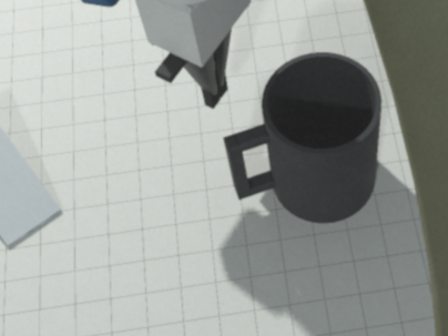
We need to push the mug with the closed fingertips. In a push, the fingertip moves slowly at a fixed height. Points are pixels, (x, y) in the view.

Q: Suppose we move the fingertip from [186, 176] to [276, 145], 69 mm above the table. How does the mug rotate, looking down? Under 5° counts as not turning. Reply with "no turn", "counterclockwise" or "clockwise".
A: no turn
